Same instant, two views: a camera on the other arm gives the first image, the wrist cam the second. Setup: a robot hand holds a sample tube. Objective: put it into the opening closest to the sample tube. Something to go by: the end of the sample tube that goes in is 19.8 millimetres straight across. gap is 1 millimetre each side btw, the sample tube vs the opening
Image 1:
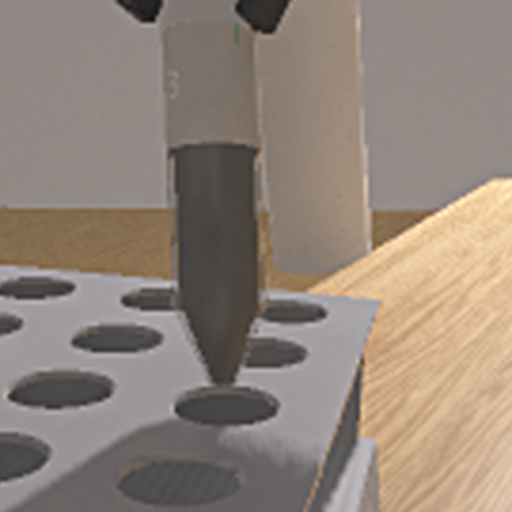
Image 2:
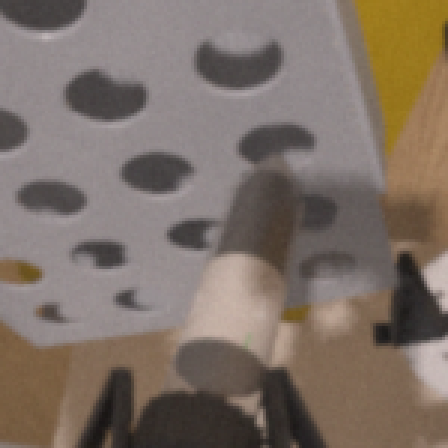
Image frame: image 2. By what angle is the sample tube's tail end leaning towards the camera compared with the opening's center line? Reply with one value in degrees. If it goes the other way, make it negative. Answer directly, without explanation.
18

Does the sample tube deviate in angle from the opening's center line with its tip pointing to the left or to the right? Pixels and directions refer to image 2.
Right

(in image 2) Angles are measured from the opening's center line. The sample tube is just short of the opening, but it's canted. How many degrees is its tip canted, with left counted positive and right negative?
-12°
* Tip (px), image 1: (223, 389)
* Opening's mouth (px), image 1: (226, 404)
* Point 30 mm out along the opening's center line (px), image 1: (229, 267)
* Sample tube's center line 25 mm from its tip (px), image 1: (218, 271)
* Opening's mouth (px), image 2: (277, 150)
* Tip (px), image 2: (276, 161)
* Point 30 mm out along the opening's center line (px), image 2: (286, 240)
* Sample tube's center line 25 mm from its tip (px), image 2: (261, 217)
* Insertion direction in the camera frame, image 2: [0.00, -0.83, 0.56]
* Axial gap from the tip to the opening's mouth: 3.6 mm
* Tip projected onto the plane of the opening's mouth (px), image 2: (275, 151)
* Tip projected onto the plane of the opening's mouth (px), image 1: (223, 405)

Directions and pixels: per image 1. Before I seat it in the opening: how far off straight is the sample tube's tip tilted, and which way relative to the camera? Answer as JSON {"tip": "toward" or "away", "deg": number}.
{"tip": "toward", "deg": 21}

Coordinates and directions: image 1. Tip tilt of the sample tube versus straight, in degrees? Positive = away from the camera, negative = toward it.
-21°
